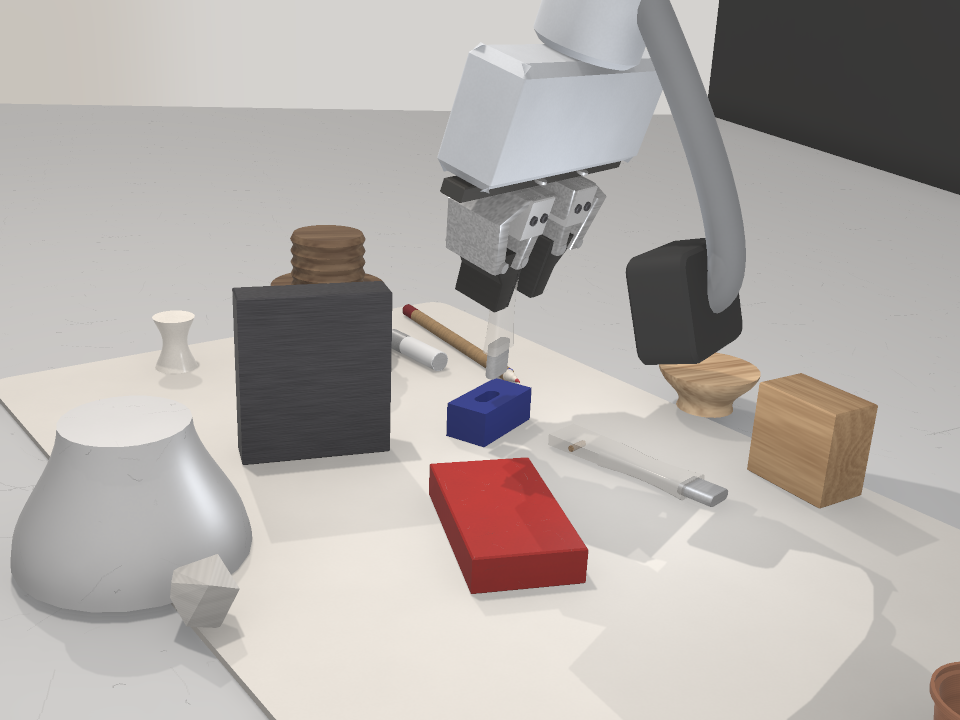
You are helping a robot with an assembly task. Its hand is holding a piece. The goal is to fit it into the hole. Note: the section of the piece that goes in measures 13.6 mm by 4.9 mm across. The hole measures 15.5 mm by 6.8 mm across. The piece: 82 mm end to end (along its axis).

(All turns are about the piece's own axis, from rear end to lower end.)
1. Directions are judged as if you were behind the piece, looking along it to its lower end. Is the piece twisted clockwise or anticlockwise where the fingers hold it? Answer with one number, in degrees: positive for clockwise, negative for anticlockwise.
0
